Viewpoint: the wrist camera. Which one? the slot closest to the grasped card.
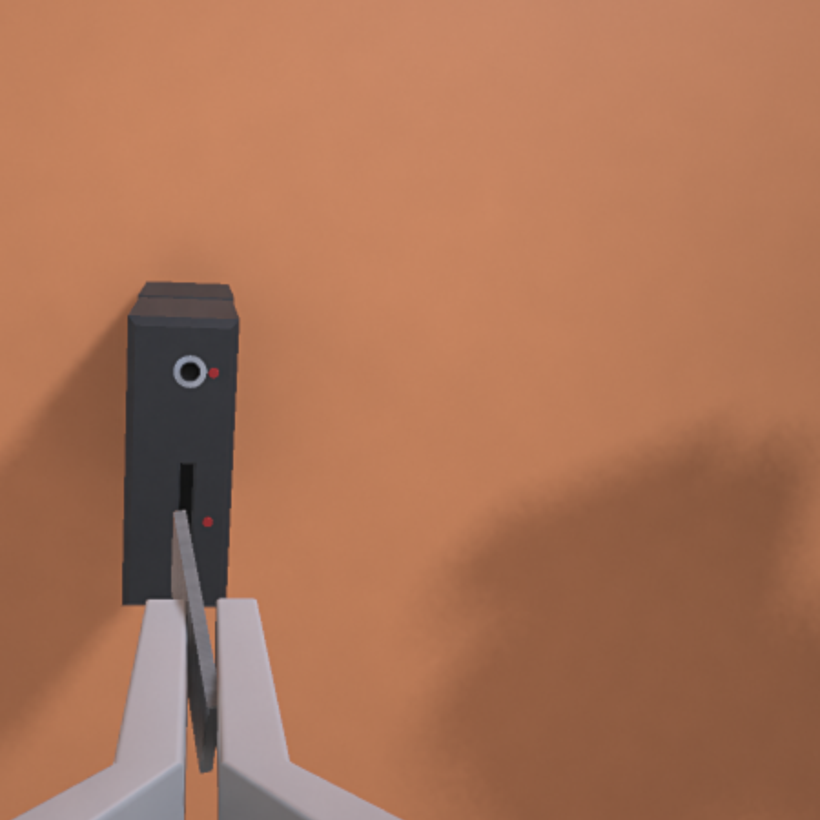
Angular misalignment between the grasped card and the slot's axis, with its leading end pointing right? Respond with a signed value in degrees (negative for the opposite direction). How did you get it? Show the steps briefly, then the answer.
Leading end at x=177, y=550
30 mm back along its center line: x=207, y=727
If it were straight, that would be at x=171, y=659
The difference has a component of 40.6 px right
At about 6.93 px/mm, that's 40.6 / 6.93 = 5.9 mm
Its rear end leans asin(5.9 / 30) = 11° that way, so its leading end points left
Final answer: -11

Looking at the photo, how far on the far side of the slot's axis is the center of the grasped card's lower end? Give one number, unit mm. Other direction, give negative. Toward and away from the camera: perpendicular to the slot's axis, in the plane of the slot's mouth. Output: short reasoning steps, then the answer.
Leading end at x=177, y=550, slot at x=184, y=520
Gap along the axis ≈ 16.2 mm
Pushed straight in, it lands at x=179, y=510
Its miss has a component of 10.0 px toward the camera
Scale that way ≈ 4.52 px/mm
Offset = 10.0 / 4.52 = 2.2 mm
Final answer: -2.2

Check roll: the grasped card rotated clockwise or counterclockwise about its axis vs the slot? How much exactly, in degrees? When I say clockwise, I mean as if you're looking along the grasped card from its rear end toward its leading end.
Counterclockwise, 2 degrees

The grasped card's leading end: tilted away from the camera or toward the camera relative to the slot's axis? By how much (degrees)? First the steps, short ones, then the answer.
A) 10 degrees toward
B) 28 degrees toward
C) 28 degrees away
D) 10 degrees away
Leading end at x=177, y=550
30 mm back along its center line: x=207, y=727
If it were straight, that would be at x=171, y=659
The difference has a component of 88.0 px away from the camera
At about 6.24 px/mm, that's 88.0 / 6.24 = 14.1 mm
Its rear end leans asin(14.1 / 30) = 28° that way, so its leading end points toward the camera
Final answer: B

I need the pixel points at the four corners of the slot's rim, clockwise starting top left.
x=180, y=464, x=193, y=464, x=189, y=575, x=176, y=575

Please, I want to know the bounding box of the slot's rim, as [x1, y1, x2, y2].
[176, 464, 193, 575]

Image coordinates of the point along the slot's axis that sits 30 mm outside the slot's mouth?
x=181, y=605
